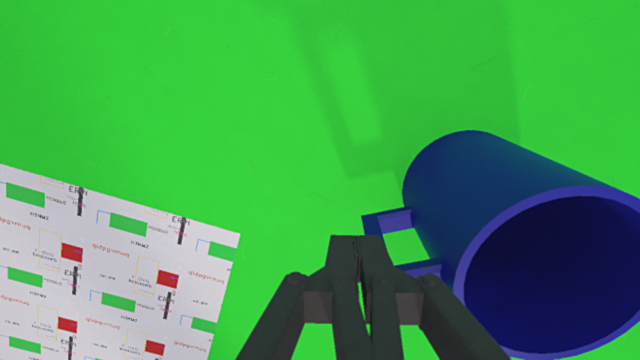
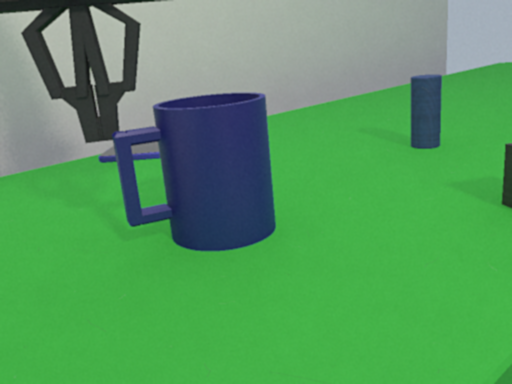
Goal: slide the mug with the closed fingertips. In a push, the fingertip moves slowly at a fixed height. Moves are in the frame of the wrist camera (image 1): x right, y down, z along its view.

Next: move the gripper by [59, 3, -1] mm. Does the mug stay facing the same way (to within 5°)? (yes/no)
yes

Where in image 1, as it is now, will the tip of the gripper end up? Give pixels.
[499, 256]
